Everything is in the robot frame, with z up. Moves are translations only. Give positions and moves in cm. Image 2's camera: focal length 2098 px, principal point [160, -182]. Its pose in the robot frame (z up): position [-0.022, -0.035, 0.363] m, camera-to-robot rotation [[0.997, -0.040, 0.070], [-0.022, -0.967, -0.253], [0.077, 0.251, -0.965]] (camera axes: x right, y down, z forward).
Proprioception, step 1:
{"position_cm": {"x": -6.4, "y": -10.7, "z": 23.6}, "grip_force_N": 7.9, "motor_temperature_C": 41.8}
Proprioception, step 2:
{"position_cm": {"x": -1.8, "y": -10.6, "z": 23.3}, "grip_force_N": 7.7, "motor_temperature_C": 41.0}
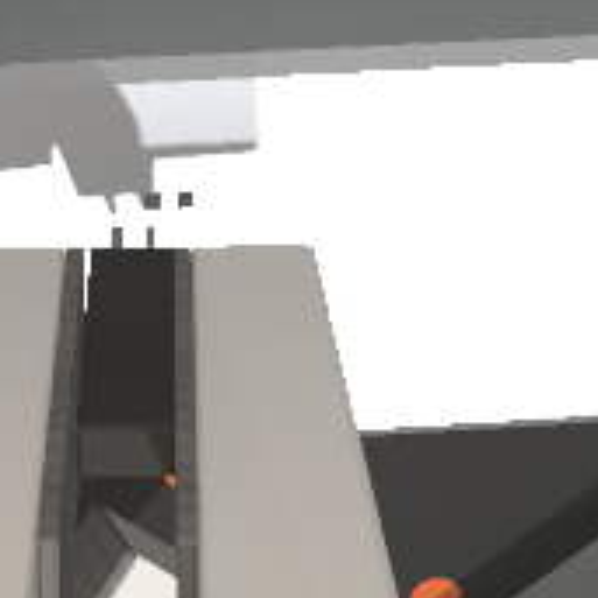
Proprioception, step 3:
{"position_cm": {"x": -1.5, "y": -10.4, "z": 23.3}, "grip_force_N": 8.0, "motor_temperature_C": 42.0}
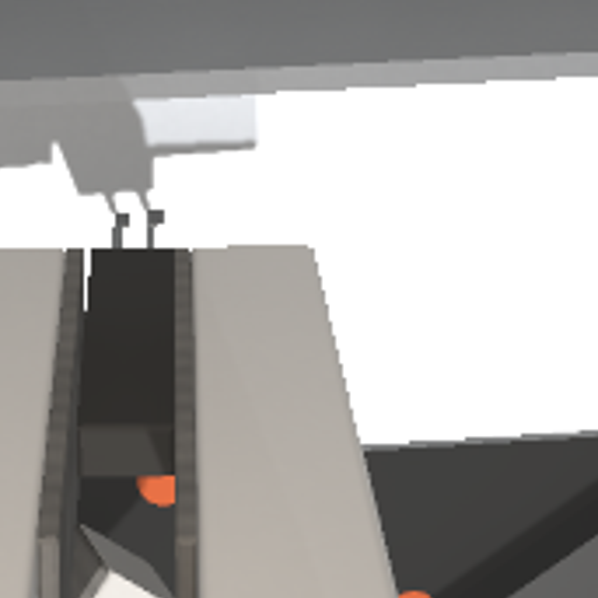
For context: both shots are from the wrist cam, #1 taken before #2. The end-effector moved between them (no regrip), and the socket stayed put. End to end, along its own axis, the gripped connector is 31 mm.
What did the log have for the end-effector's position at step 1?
{"x": -6.4, "y": -10.7, "z": 23.6}
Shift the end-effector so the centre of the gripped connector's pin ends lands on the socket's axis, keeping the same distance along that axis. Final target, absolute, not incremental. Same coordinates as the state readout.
{"x": -1.4, "y": -10.4, "z": 23.3}
